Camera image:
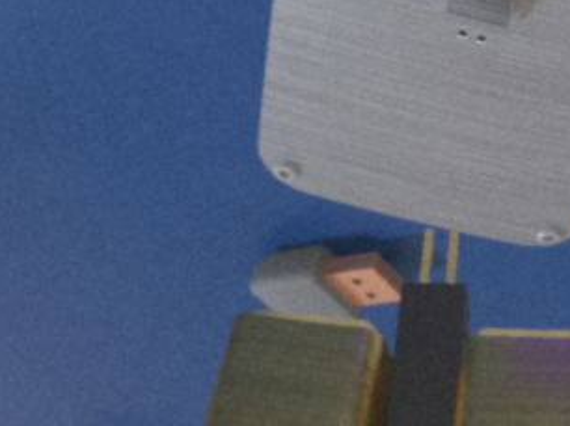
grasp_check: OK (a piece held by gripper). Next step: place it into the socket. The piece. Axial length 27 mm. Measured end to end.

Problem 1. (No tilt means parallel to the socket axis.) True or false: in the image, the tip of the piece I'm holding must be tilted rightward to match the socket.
True

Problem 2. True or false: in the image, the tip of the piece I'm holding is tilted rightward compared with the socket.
False

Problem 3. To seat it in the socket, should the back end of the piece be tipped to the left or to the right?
left

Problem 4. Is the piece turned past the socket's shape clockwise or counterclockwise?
counterclockwise
